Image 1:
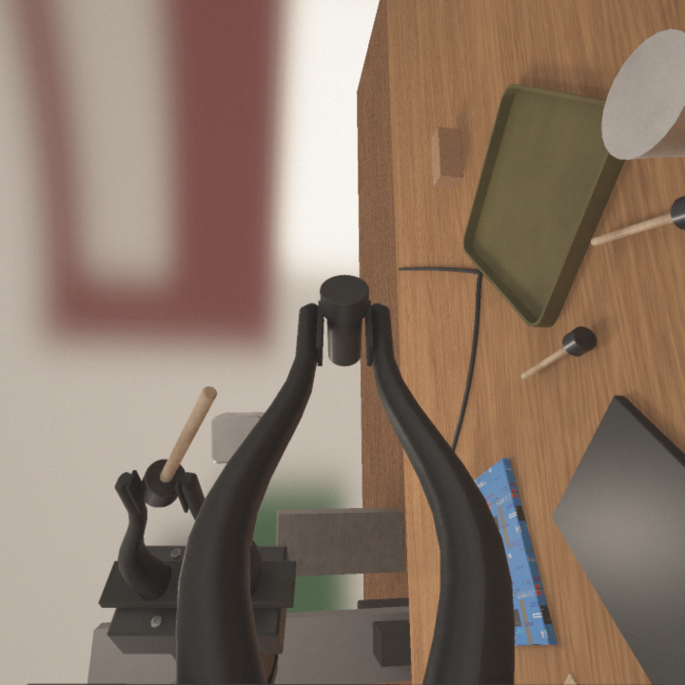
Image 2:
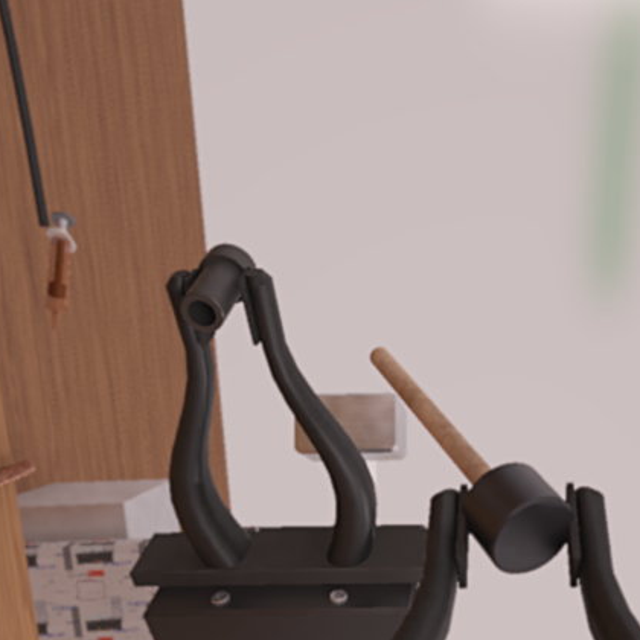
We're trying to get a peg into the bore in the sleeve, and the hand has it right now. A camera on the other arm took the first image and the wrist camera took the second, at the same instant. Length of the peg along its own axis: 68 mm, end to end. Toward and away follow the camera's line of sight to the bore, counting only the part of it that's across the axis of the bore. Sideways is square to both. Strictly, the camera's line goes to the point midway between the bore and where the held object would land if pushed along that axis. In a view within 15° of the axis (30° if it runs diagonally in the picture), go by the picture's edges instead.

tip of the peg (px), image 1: (210, 391)
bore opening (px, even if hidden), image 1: (344, 355)
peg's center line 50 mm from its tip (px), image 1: (170, 468)
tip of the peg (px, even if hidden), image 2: (378, 355)
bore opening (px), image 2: (201, 313)
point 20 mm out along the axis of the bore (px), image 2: (171, 359)
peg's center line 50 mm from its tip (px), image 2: (482, 477)
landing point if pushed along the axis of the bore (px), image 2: (383, 336)
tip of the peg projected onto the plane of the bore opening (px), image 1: (203, 371)
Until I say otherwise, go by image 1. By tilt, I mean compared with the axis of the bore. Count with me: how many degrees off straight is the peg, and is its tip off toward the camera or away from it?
7.7 degrees, toward the camera.
